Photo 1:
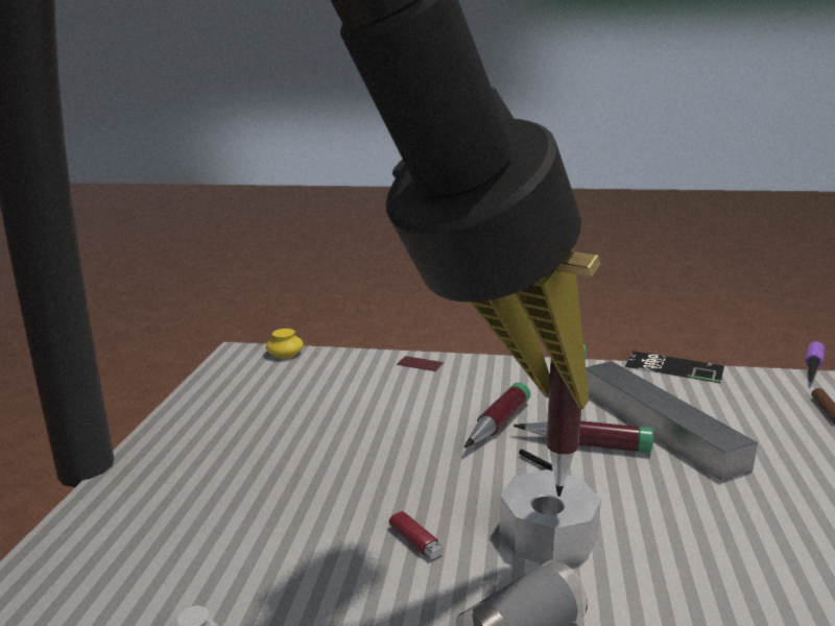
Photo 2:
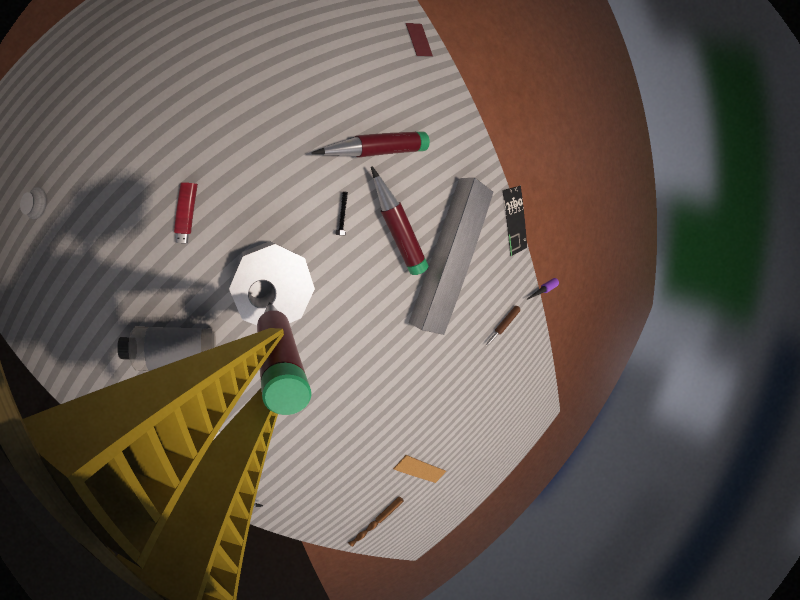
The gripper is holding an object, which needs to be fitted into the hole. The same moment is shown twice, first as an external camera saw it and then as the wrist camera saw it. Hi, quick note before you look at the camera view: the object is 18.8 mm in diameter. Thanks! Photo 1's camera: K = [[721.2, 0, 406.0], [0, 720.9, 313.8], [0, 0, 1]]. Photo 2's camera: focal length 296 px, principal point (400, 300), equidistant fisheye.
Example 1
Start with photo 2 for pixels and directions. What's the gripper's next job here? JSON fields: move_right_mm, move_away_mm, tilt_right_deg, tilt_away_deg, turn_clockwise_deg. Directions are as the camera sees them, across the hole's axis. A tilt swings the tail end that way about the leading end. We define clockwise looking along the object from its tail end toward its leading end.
{"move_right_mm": -2.3, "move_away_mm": -6.2, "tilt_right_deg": 5, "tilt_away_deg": -1, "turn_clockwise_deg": 0}
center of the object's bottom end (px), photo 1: (558, 495)
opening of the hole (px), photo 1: (547, 504)
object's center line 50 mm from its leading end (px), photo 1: (563, 428)
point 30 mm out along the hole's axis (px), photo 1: (549, 462)
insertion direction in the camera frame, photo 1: [0.02, 0.93, 0.36]
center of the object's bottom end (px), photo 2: (269, 303)
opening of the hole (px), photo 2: (262, 294)
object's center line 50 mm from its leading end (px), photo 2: (274, 334)
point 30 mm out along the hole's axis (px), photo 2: (267, 306)
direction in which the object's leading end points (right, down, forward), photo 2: [-0.45, -0.32, 0.84]
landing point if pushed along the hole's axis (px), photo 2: (268, 300)
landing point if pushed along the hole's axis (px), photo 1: (558, 505)
